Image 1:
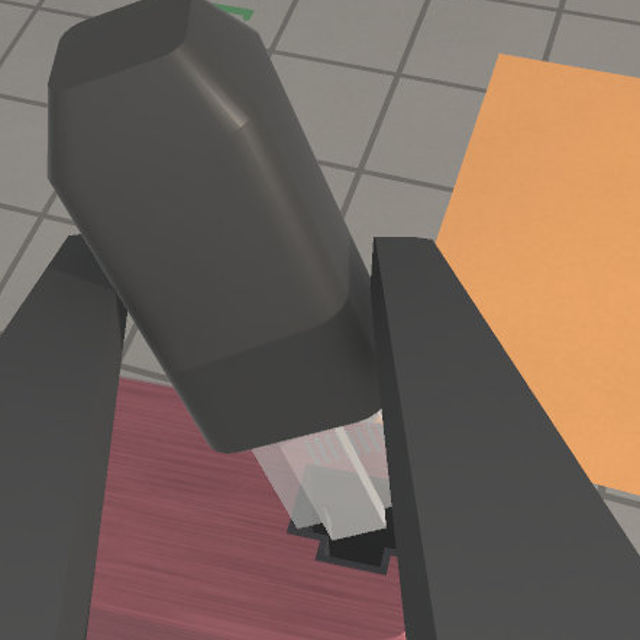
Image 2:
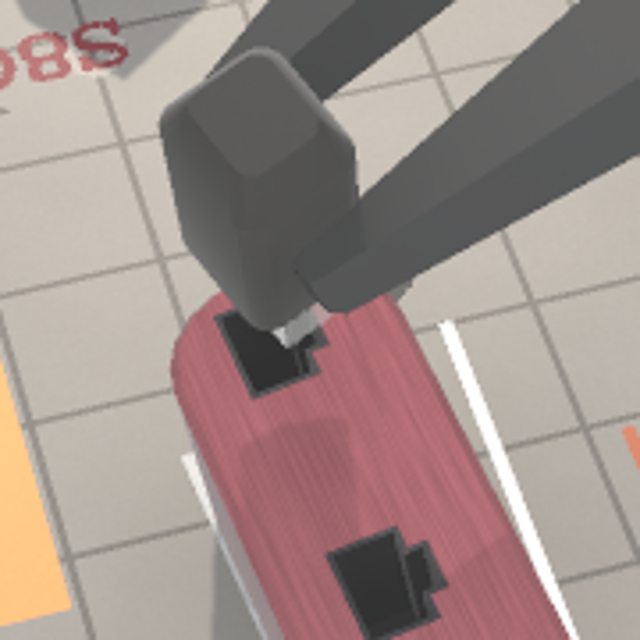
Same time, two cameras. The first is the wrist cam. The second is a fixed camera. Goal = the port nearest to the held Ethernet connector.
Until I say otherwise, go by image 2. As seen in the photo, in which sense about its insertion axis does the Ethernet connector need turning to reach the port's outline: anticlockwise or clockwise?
clockwise
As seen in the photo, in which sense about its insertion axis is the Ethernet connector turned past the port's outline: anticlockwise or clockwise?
anticlockwise
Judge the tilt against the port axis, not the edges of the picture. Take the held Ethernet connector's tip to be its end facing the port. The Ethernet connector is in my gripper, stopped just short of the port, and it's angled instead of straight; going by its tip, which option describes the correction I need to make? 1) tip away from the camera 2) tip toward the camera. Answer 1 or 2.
2
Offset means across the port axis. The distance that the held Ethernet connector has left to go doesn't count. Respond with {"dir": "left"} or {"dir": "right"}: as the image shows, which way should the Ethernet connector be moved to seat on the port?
{"dir": "left"}
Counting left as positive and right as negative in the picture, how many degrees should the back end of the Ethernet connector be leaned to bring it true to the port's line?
2°
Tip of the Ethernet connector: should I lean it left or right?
Right.
